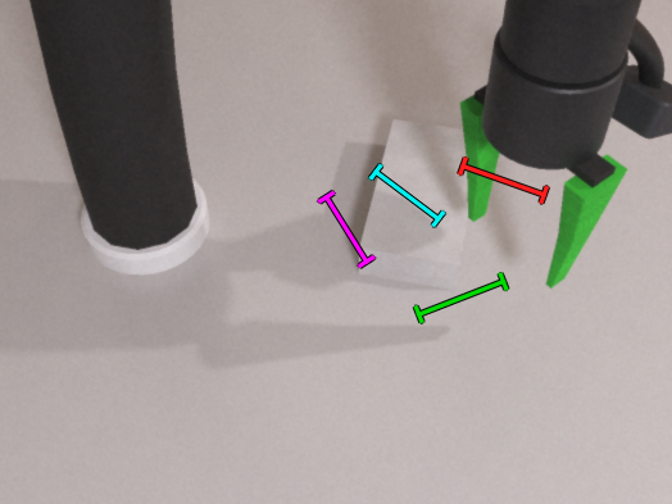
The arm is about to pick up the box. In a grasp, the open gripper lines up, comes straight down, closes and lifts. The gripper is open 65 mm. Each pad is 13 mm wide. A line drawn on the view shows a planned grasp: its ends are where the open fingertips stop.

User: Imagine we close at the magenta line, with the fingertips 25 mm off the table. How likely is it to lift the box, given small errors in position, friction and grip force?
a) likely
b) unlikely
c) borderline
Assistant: b
